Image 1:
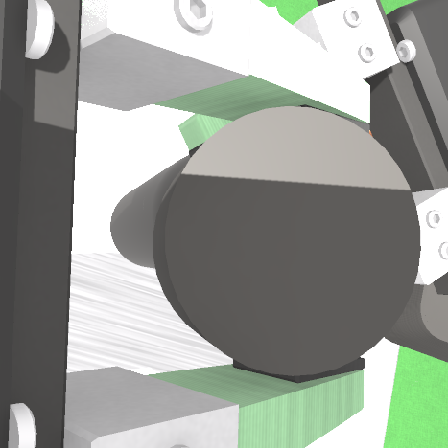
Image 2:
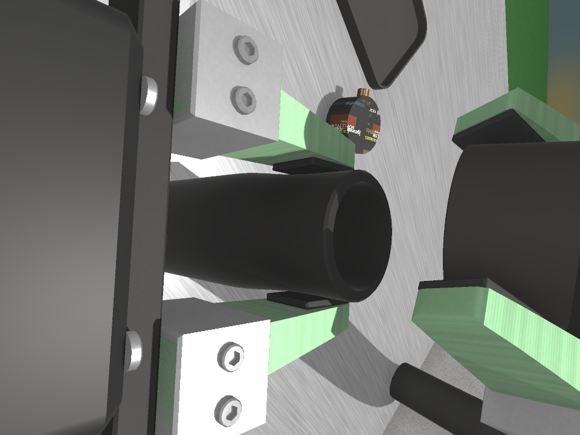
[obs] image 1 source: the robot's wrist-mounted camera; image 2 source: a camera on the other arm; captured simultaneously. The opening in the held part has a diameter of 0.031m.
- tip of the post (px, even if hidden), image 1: x=276, y=201
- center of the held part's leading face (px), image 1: x=262, y=244
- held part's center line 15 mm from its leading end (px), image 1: x=292, y=240
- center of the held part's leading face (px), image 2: x=464, y=225
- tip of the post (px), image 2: x=363, y=236
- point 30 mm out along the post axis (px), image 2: x=526, y=244
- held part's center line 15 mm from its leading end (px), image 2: x=550, y=233
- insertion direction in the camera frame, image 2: [-0.75, -0.02, 0.66]
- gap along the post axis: 17 mm
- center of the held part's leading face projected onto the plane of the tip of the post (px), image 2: x=389, y=224
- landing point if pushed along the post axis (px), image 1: x=229, y=245

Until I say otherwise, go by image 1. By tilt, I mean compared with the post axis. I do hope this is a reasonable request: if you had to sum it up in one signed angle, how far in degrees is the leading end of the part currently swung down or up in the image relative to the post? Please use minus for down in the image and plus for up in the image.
-2°

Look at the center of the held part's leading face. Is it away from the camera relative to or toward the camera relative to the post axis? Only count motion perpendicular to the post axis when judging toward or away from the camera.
toward

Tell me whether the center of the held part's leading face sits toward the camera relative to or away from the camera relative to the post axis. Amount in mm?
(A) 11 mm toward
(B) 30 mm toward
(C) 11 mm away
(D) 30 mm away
A

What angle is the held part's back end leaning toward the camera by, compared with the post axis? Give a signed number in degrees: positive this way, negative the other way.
6

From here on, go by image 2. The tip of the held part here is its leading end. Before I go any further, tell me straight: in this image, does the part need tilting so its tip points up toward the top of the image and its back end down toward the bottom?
No

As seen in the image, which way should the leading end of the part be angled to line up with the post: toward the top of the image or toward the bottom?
bottom
